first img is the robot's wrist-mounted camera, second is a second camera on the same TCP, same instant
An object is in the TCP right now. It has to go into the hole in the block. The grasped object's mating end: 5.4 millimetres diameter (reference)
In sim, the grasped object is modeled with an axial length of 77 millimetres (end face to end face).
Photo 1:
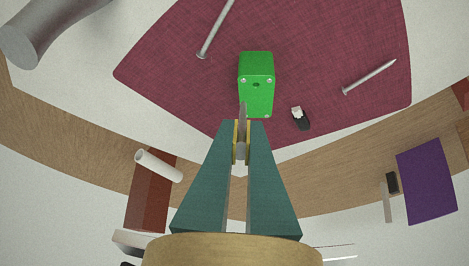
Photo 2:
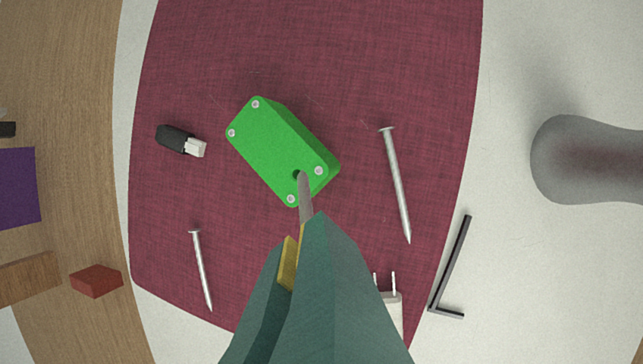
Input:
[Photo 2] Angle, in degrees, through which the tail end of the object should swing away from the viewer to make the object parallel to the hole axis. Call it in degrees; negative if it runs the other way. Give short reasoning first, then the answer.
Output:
Leading end at (302, 170)
30 mm back along its center line: (305, 202)
If it were straight, that would be at (278, 175)
The difference has a component of 15.9 px toward the viewer
At about 2.32 px/mm, that's 15.9 / 2.32 = 6.9 mm
Its tail end leans asin(6.9 / 30) = 13° that way, so its leading end points away from the viewer
Answer: 13
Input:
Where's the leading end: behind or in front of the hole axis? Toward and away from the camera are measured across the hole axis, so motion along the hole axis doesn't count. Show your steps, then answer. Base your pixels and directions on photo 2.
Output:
Photo 2: leading end at (302, 170), hole at (296, 174)
Photo 1: leading end at (243, 100), hole at (256, 85)
Let g be the gap along the axis, d the offset away from photo 2's camera, and s the offset downward in photo 2
s ≈ -1.6 mm
In photo 2 it looks -3.2 mm out along the axis: 0.34 g + 0.94 d + 0.01 s = -3.2
In photo 1 it looks 13.2 mm out along the axis: 0.72 g + 0.36 d - 0.59 s = 13.2
Solving: g = 22.8 mm, d = -11.7 mm
Answer: in front
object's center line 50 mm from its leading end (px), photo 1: (242, 128)
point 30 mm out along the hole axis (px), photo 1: (256, 110)
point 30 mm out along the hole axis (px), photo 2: (275, 179)
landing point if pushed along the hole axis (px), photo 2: (314, 167)
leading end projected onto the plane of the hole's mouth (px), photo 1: (244, 82)
